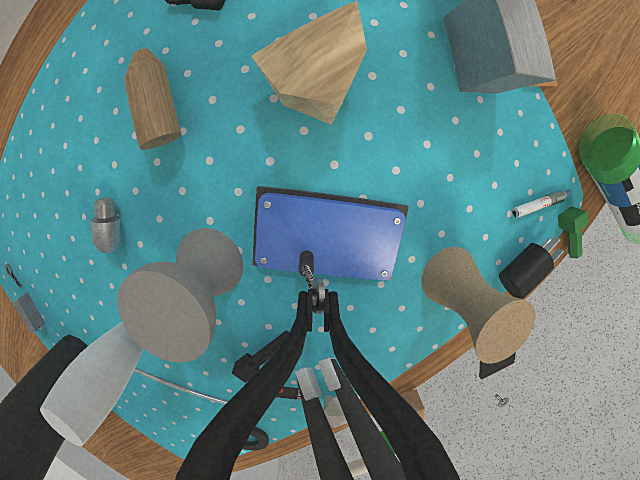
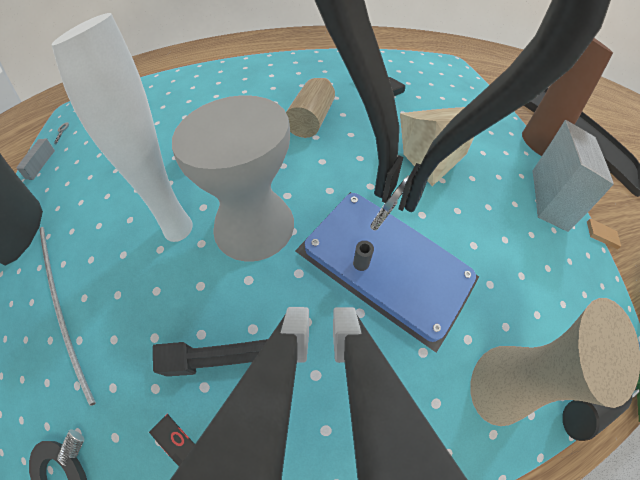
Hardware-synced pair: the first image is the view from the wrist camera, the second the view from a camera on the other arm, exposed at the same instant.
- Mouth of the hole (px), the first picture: (306, 270)
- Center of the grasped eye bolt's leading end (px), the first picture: (305, 268)
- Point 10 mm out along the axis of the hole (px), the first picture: (305, 278)
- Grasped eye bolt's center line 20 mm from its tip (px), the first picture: (313, 287)
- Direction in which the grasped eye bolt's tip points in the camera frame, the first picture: [-0.22, -0.32, 0.92]
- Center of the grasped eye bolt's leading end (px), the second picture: (374, 226)
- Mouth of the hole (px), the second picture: (364, 248)
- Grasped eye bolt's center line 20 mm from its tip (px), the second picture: (390, 203)
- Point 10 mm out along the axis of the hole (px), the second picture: (367, 238)
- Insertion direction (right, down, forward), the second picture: [0.02, 0.48, 0.88]
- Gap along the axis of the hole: 10.4 mm
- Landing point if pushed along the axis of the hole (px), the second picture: (371, 238)
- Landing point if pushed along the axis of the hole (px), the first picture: (306, 259)

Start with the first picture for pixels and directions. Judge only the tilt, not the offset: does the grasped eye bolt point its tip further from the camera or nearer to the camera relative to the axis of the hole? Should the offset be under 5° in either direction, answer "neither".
neither

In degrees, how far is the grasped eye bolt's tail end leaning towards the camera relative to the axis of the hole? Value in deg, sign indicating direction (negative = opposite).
+2.9

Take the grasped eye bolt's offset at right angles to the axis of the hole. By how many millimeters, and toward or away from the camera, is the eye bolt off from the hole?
6.3 mm toward the camera.

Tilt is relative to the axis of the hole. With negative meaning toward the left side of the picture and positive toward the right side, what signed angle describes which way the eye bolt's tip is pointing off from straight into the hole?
-11.3°

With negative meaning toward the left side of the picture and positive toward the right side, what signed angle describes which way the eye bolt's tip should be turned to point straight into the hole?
+11.3°
